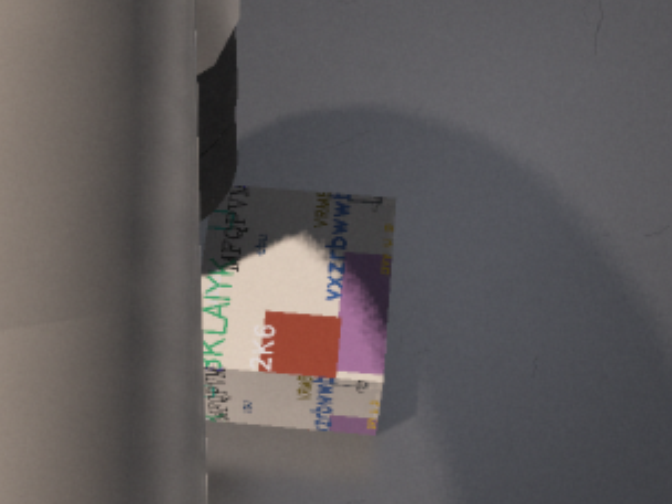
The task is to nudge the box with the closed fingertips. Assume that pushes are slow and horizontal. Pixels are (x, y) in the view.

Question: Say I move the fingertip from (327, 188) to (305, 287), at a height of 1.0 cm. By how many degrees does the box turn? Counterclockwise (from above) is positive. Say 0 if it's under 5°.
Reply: 0
